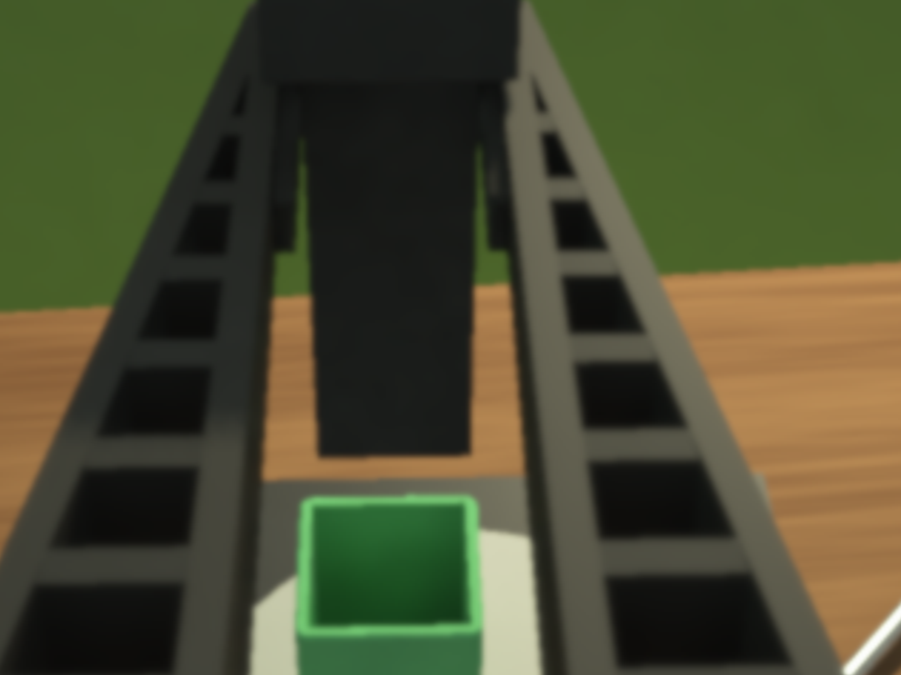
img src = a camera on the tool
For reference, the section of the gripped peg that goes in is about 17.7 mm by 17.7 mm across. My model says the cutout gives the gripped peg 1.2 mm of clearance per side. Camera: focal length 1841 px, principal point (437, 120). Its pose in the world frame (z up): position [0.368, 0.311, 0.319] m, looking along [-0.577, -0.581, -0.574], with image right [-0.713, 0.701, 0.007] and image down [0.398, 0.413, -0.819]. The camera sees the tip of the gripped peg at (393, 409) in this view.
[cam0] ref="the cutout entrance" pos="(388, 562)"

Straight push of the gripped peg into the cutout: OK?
Yes. It's lined up and straight, so guide it straight in.
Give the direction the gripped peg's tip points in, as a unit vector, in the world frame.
[0.00, 0.00, -1.00]
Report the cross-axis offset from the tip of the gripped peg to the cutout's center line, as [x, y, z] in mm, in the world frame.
[0.9, -0.2, 0.0]
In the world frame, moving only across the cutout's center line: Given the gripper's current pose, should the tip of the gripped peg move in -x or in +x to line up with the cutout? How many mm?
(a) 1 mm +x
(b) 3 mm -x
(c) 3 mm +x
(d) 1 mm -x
a
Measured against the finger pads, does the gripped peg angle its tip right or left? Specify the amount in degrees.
0°
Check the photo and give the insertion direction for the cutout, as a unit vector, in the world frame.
[0.00, 0.00, -1.00]
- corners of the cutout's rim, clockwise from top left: (311, 504), (465, 502), (471, 625), (306, 627)
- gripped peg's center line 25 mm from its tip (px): (392, 246)
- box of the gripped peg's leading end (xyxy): [325, 363, 462, 458]
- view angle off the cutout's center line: 41°
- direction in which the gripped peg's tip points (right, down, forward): [-0.01, 0.82, 0.57]
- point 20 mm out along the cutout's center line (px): (387, 450)
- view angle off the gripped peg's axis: 46°
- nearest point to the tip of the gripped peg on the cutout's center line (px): (387, 413)
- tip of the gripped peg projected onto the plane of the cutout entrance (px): (395, 559)
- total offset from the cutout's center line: 1 mm
